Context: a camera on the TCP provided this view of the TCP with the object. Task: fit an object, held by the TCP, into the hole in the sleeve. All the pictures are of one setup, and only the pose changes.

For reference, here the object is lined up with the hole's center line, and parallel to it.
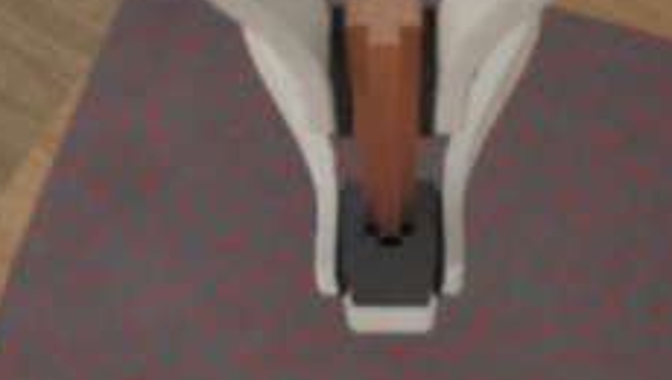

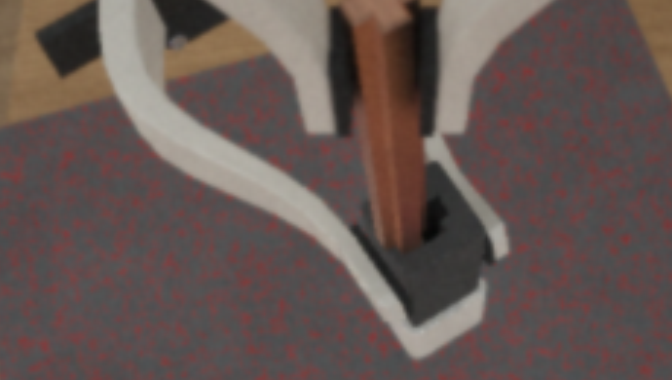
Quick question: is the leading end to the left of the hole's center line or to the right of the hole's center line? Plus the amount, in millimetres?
left, 4.0 mm
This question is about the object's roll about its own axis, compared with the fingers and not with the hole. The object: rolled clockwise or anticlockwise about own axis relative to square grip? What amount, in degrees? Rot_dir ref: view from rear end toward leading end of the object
anticlockwise, 29°
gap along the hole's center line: 1.1 mm
